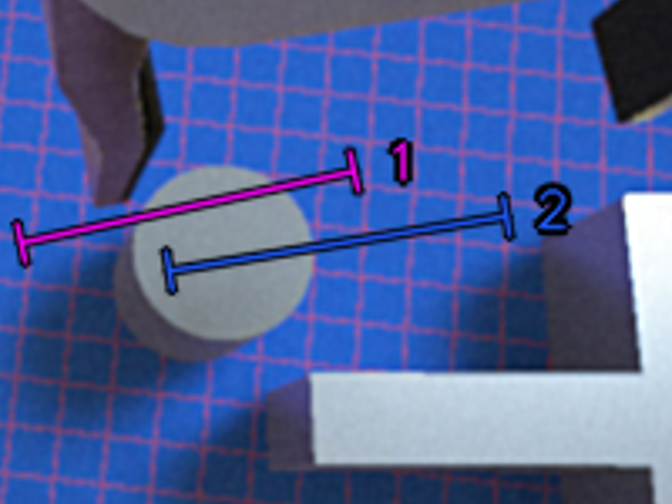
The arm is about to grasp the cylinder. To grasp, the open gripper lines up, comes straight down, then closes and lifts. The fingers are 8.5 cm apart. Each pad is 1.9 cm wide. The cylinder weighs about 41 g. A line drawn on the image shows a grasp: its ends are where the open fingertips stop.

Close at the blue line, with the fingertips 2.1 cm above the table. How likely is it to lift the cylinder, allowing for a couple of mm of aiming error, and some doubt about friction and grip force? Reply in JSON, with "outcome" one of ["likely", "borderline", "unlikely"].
{"outcome": "unlikely"}
